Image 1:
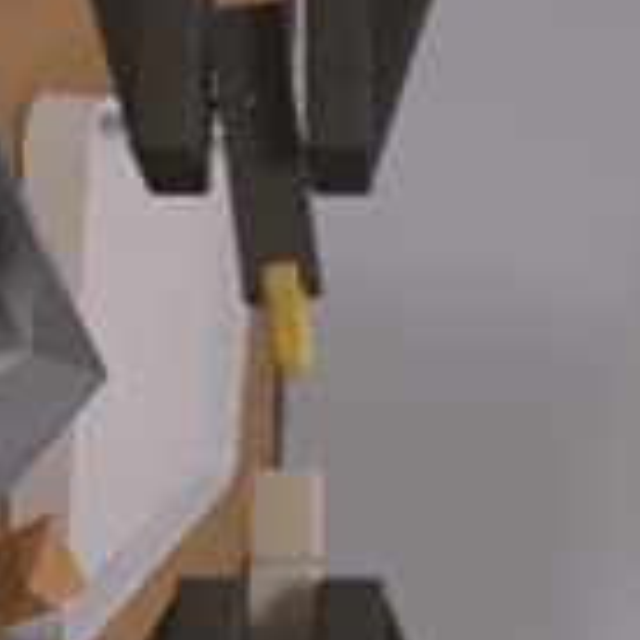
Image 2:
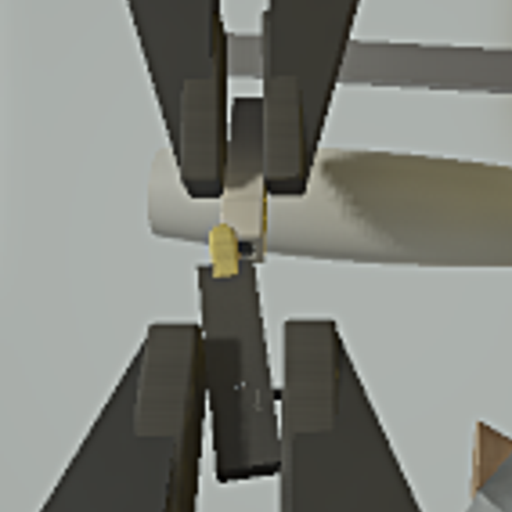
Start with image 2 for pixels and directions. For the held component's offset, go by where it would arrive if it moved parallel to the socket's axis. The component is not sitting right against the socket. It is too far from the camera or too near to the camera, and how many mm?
Too near to the camera, by 12.4 mm.
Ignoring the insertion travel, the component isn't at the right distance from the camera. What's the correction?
Move it farther from the camera.
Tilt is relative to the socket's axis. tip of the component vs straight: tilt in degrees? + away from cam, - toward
-2°
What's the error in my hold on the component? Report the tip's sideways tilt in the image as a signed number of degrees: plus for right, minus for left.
-8°
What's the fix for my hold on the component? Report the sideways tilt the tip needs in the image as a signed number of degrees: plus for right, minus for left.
8°
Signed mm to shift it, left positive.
-3.7 mm
